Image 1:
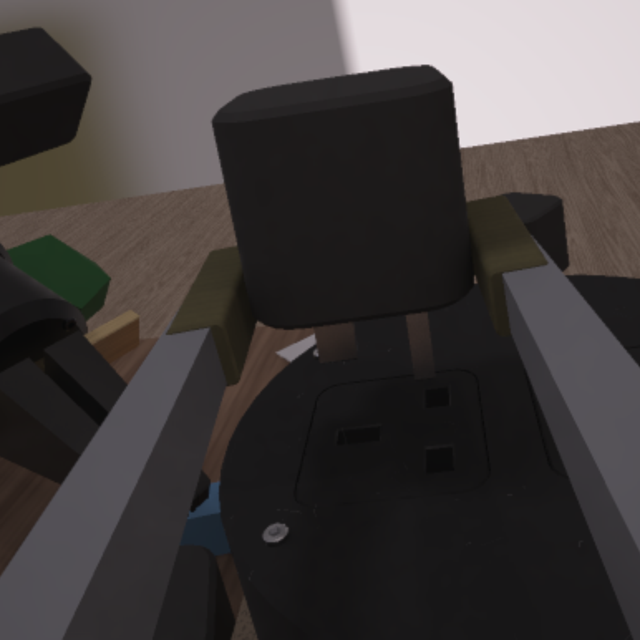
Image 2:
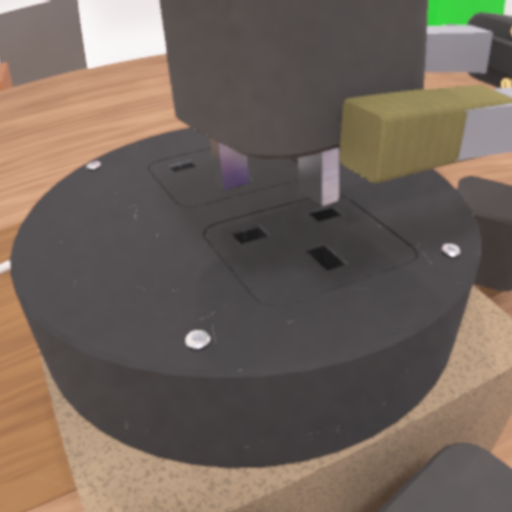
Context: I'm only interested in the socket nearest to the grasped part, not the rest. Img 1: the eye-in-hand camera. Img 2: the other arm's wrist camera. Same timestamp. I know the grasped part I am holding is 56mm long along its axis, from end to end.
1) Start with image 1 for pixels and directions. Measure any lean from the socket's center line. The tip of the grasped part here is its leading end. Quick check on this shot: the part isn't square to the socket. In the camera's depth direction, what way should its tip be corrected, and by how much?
Away from the camera, 2°

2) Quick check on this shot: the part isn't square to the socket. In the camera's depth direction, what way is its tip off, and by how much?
Toward the camera, 2°

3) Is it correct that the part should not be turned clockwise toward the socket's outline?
No

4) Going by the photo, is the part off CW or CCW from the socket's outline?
It's off 4° CCW.

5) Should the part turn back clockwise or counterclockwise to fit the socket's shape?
clockwise

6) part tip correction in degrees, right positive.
2

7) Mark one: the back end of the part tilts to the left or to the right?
right

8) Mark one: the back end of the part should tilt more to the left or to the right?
left

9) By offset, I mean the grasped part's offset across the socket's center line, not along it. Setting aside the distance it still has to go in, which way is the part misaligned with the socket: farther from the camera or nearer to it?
Farther

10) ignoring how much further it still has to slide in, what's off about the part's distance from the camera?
it's too far
